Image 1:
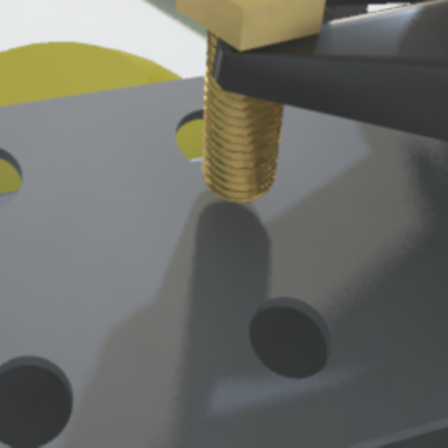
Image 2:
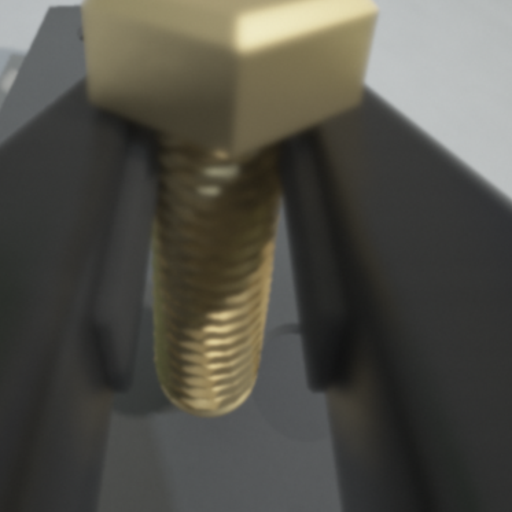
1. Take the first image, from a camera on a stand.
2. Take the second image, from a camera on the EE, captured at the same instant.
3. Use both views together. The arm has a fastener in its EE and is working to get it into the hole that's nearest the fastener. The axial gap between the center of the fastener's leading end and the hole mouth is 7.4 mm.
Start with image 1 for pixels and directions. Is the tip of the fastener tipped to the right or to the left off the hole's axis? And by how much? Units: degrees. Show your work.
Tip at [238, 173]
50 mm back along its center line: [252, 2]
If it were straight, that would be at [290, 10]
The difference has a component of 38.3 px to the left
At about 5.67 px/mm, that's 38.3 / 5.67 = 6.8 mm
Its back end leans asin(6.8 / 50) = 8° that way, so its tip points to the right
=> right, 8°
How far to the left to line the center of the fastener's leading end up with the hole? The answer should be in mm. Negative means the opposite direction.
+7.9
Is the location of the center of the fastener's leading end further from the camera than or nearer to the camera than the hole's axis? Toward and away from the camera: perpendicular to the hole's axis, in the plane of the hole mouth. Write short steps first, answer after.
Image 1: tip at [238, 173], hole at [211, 138]
Image 2: tip at [207, 360], hole at [300, 377]
Let g be the gap along the axis, d the offset away from image 1's camera, and s the offset to the right in image 1
s ≈ 7.9 mm
In image 1 it looks -5.4 mm out along the axis: 0.62 g + 0.79 d - 0.02 s = -5.4
In image 2 it looks -13.8 mm across the axis (right is positive): 0.97 d - 0.23 s = -13.8
Solving: g = 7.3 mm, d = -12.4 mm
=> nearer
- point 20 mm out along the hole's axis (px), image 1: [226, 81]
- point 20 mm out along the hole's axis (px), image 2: [310, 312]
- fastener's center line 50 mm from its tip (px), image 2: [221, 82]
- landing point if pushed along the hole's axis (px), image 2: [208, 381]
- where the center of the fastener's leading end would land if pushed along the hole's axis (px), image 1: [232, 192]
